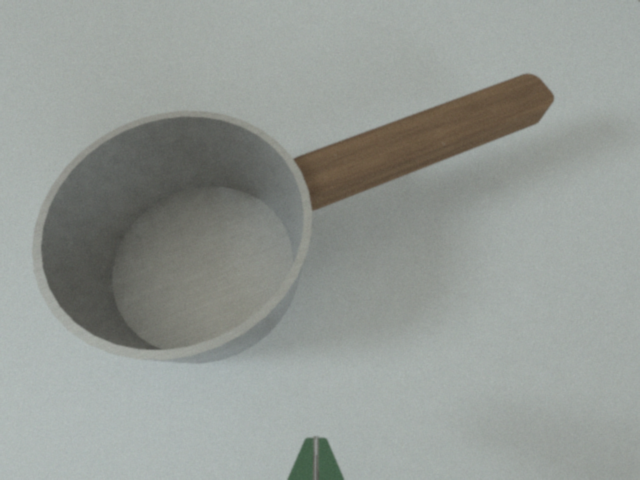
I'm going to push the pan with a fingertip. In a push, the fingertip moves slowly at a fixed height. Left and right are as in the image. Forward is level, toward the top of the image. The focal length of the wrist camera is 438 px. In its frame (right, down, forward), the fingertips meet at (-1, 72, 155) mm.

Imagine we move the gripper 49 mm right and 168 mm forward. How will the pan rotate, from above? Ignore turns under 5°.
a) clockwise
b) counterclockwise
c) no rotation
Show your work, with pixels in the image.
The push goes from (316, 444) to (412, 80).
In the image, it goes mostly up.
The center of mass is at (216, 241). Projected to the push's height, it's at (204, 217).
The push's line passes right of the center of mass.
Pushing up, right of the center of mass, turns it counterclockwise.
Answer: b

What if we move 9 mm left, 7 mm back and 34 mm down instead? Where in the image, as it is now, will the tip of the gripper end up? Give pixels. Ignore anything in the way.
(293, 461)

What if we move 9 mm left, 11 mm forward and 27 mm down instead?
(294, 414)
